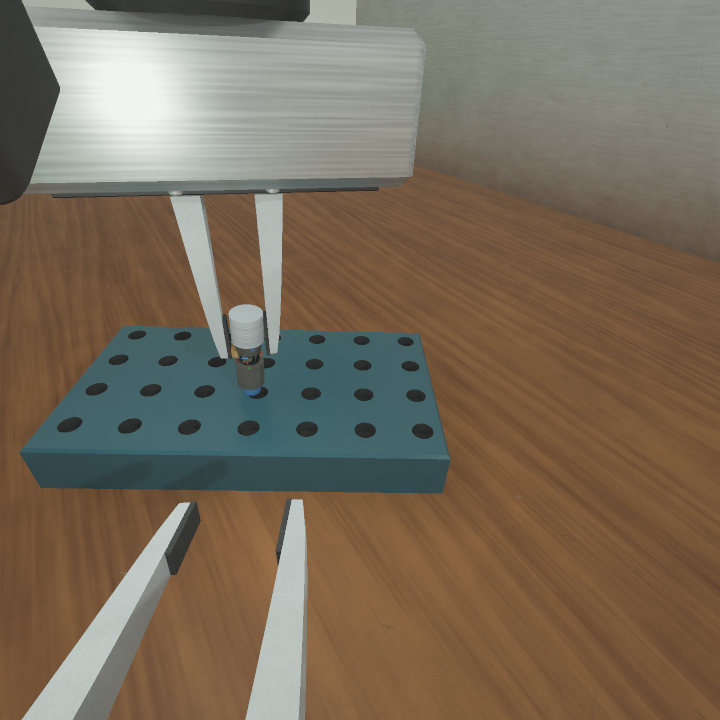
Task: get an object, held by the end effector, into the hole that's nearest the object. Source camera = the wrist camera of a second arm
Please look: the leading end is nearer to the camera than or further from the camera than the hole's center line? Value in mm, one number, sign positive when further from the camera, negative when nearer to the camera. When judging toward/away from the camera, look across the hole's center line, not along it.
1.0
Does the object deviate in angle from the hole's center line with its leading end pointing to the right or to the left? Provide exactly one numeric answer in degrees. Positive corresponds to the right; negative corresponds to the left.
-2
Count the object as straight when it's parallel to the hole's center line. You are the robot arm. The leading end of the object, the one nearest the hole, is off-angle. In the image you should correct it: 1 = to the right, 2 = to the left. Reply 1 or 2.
1
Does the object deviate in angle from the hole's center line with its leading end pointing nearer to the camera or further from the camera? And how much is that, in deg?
further, 4 degrees
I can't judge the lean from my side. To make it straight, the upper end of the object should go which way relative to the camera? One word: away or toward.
away
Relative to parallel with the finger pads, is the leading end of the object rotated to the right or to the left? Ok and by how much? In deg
left, 3 degrees
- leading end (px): (251, 390)
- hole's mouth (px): (258, 392)
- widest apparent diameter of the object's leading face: 17 px
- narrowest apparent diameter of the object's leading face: 11 px
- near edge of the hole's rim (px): (258, 398)
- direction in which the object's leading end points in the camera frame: [-0.09, 0.78, 0.62]
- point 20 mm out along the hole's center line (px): (254, 363)
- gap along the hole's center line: 1.5 mm
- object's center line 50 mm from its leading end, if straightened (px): (241, 310)
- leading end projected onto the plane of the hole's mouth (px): (252, 392)
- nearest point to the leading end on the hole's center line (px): (257, 390)
